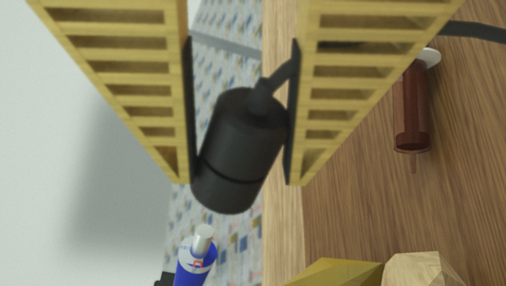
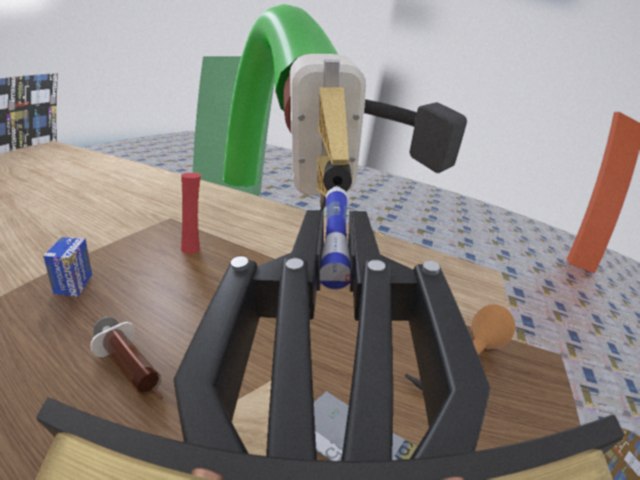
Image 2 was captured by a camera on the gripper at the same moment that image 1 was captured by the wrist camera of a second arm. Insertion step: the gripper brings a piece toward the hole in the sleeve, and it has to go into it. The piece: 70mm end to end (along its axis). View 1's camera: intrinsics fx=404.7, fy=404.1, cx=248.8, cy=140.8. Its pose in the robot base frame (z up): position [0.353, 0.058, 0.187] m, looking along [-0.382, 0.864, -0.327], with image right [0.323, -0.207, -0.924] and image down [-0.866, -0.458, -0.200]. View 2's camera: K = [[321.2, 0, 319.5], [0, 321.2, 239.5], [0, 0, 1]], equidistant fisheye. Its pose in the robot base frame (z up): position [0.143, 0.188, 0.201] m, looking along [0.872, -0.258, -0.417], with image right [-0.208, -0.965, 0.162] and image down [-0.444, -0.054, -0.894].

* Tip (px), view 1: (205, 230)
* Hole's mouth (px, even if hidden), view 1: (223, 187)
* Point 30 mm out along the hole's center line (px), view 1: (193, 258)
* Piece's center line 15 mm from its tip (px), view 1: (194, 263)
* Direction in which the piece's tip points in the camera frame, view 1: [0.26, -0.74, -0.61]
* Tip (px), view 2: (336, 190)
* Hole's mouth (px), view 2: (337, 180)
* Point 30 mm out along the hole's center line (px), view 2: (337, 199)
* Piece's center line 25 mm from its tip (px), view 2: (336, 212)
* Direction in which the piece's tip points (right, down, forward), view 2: [0.05, -0.51, 0.86]
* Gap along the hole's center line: 17.2 mm
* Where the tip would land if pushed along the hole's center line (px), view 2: (337, 180)
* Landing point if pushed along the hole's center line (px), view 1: (223, 187)

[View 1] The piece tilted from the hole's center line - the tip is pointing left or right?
Left

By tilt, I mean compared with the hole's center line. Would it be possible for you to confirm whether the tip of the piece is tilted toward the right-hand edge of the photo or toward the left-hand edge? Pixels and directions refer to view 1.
It is tilted toward the left-hand edge.

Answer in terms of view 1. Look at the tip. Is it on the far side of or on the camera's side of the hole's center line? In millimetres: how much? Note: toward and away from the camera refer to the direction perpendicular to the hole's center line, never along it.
0.2 mm to the far side

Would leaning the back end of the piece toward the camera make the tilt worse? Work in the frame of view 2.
No

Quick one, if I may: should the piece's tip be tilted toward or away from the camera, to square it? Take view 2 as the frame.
Away

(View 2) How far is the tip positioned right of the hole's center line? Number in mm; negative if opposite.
-0.2
